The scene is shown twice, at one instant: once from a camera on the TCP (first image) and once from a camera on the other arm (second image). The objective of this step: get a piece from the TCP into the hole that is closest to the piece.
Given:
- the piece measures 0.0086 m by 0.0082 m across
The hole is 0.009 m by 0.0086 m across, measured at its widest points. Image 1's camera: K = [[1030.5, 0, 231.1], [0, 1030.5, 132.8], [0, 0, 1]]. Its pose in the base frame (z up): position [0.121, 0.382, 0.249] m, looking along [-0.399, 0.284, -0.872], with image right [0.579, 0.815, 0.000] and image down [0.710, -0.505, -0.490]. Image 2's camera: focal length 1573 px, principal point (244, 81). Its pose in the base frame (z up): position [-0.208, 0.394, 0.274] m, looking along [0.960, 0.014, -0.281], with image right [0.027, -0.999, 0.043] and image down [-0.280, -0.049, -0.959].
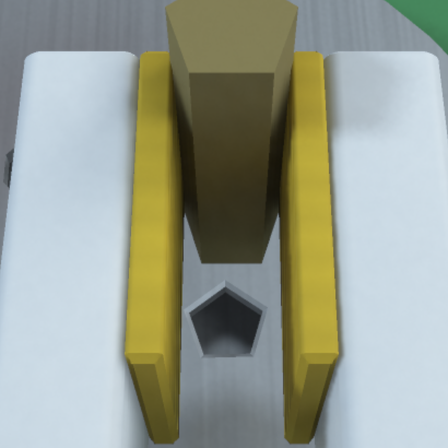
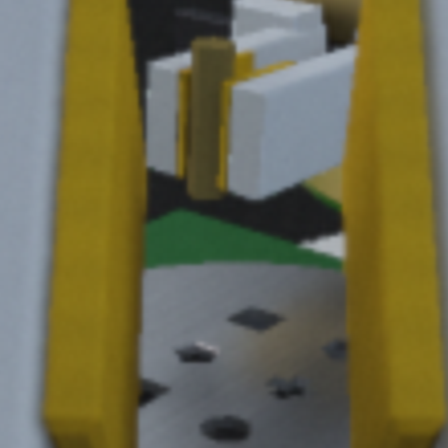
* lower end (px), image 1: (231, 226)
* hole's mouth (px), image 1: (226, 321)
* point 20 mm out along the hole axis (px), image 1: (225, 258)
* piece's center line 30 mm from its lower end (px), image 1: (231, 37)
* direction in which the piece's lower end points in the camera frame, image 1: [0.00, 0.49, 0.87]
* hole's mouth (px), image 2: (196, 353)
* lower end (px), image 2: (207, 193)
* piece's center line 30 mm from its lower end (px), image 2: (213, 50)
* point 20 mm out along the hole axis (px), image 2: (199, 263)
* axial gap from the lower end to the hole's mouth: 34 mm
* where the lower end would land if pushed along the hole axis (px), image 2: (201, 347)
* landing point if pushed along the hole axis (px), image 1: (231, 343)

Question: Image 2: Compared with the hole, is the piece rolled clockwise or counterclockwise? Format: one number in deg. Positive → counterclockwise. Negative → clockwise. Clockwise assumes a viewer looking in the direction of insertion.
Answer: -2

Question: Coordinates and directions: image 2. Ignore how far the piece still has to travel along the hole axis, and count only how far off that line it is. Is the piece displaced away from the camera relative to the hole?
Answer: Yes

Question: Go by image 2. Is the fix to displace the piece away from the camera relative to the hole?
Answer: No
